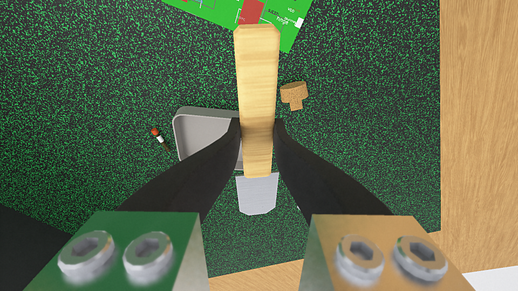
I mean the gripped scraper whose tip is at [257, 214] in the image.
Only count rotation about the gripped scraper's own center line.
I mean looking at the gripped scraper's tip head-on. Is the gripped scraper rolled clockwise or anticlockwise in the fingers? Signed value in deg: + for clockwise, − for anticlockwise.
8

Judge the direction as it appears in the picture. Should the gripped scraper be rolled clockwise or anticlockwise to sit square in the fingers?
clockwise

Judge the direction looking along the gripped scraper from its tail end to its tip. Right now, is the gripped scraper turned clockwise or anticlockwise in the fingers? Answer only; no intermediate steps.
anticlockwise

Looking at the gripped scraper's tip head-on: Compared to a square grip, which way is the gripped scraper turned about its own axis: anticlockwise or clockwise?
clockwise

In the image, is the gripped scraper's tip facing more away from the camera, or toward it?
away
